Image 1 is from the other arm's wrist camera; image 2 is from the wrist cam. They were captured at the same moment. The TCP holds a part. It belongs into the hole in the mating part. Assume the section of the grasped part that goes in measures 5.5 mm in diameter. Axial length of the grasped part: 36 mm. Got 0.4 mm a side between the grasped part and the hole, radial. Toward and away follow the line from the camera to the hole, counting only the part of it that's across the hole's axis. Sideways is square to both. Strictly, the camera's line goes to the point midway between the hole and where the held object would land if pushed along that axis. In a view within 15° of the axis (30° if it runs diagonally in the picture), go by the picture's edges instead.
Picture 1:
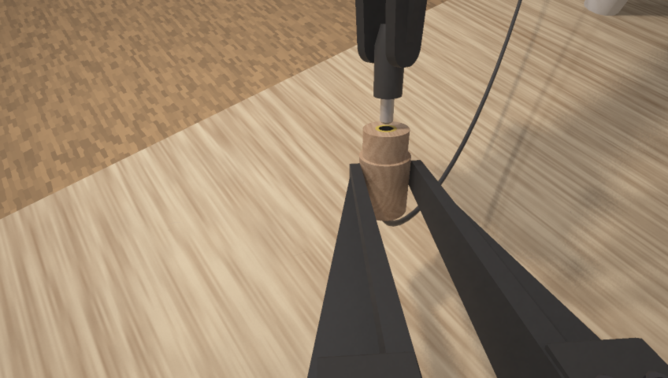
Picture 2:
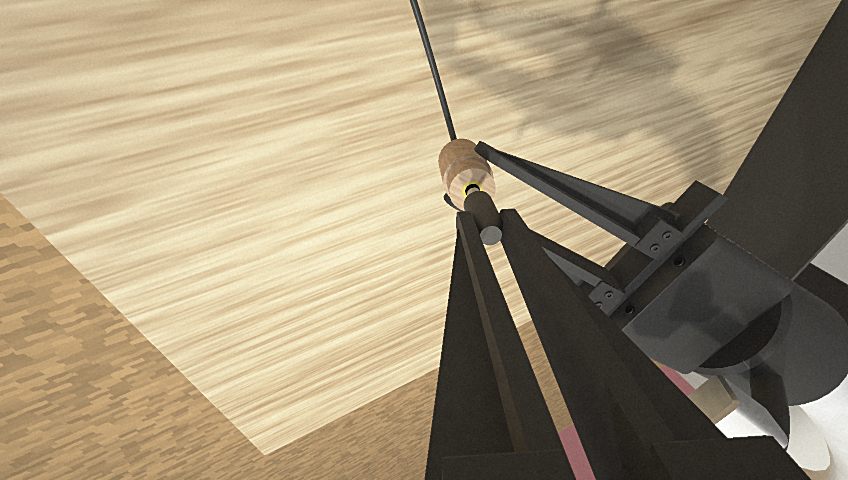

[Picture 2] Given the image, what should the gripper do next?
It's lined up and straight, so guide it straight in.
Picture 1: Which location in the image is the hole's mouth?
(386, 128)
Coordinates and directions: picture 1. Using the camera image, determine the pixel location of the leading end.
(386, 122)
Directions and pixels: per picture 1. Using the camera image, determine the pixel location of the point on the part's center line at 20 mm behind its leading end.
(388, 71)
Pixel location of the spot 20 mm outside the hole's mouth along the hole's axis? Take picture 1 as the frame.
(388, 78)
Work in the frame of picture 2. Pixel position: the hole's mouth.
(472, 190)
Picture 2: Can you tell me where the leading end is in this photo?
(473, 193)
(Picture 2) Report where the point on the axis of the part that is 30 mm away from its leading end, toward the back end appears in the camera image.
(487, 227)
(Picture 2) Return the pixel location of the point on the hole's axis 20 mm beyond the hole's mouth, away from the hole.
(480, 211)
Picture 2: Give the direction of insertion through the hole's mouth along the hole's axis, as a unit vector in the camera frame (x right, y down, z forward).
[-0.04, -0.49, 0.87]
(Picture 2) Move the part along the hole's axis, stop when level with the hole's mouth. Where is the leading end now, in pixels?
(472, 190)
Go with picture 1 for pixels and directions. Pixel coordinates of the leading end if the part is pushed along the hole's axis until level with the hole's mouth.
(386, 128)
